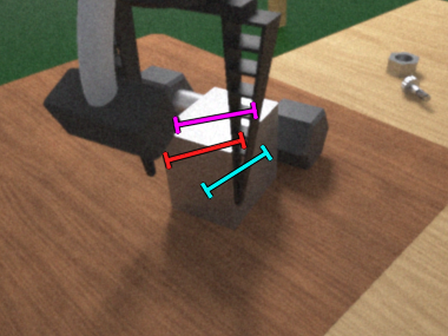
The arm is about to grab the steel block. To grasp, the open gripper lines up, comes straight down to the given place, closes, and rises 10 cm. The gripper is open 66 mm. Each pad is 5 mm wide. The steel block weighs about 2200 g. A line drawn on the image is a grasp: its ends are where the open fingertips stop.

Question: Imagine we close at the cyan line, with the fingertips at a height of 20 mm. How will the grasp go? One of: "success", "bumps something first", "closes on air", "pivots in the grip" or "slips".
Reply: bumps something first
